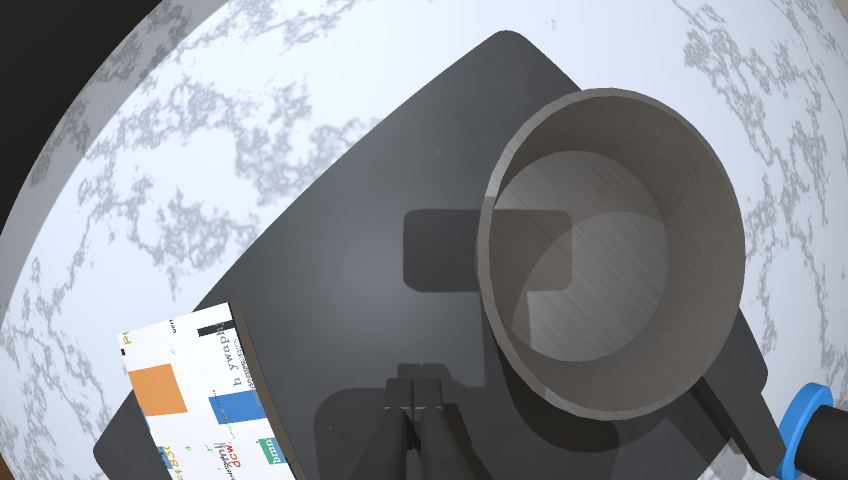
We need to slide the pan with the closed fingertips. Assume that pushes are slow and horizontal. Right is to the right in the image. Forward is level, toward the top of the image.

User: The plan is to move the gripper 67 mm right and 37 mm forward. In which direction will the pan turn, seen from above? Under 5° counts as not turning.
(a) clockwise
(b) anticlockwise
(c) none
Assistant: c
